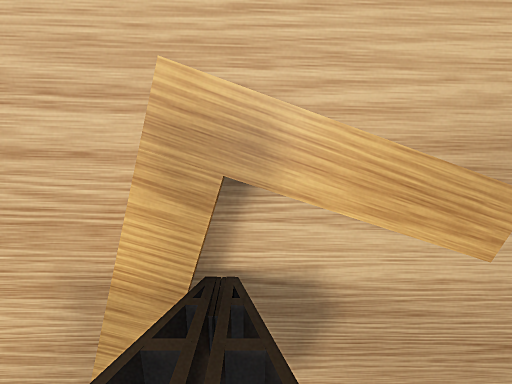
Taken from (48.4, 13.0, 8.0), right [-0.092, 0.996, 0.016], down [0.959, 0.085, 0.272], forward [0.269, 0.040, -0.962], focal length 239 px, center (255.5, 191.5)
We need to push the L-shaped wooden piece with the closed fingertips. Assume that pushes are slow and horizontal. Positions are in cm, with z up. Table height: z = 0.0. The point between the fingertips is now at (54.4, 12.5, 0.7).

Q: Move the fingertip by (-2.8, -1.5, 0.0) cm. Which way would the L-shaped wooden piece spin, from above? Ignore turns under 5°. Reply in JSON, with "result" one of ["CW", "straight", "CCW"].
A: {"result": "CW"}

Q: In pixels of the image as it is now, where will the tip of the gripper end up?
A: (181, 218)

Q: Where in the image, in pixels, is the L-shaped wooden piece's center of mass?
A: (252, 221)

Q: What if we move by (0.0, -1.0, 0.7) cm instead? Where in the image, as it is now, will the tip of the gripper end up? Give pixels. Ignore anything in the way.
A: (189, 307)

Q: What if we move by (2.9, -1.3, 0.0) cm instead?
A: (183, 355)
